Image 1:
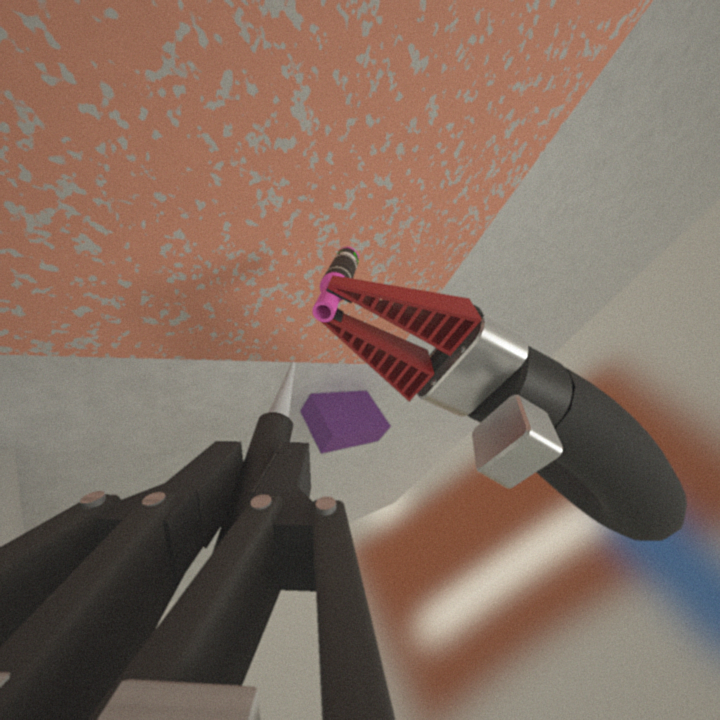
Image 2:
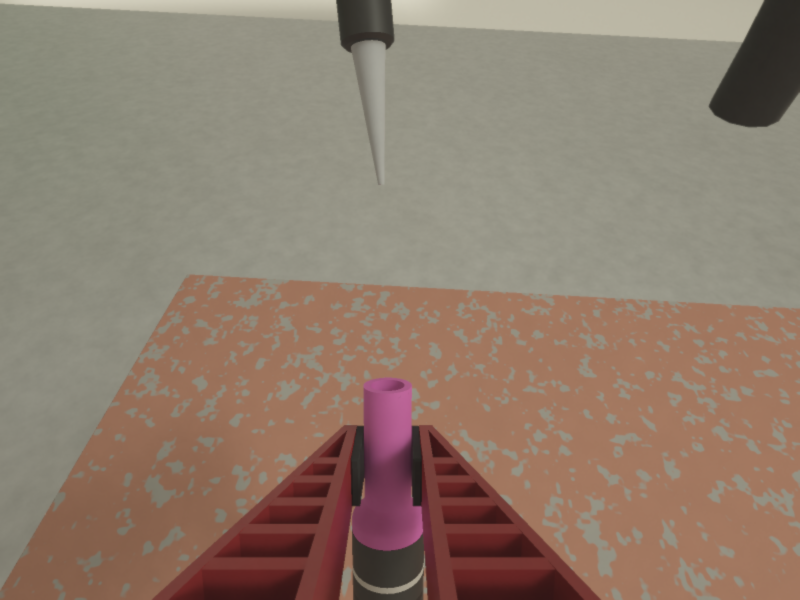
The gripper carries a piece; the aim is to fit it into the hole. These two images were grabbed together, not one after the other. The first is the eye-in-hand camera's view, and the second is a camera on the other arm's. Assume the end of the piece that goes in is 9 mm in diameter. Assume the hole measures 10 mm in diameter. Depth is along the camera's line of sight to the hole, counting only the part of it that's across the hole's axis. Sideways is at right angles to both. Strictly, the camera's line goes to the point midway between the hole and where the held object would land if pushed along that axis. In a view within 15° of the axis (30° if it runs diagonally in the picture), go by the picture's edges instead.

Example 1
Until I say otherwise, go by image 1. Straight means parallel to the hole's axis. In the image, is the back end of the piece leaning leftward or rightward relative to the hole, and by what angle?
Rightward, 7°
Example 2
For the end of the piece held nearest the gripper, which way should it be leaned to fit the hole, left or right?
left
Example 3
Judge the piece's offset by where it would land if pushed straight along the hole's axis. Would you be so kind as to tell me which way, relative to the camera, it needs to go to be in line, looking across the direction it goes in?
Toward the camera
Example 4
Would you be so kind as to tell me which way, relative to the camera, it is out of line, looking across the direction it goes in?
Away from the camera
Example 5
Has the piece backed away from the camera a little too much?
Yes
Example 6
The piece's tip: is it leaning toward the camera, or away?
toward
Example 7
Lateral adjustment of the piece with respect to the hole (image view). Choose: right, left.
Right
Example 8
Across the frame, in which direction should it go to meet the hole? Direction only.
right
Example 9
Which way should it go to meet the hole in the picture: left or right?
Right
